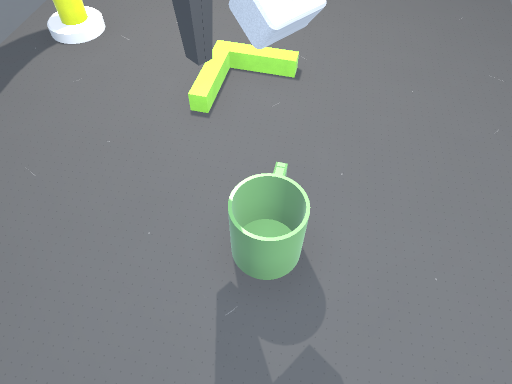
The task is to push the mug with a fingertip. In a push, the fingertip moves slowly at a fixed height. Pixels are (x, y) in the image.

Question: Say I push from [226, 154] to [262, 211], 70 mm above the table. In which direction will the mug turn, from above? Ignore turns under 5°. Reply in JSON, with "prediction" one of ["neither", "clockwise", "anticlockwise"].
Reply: {"prediction": "anticlockwise"}
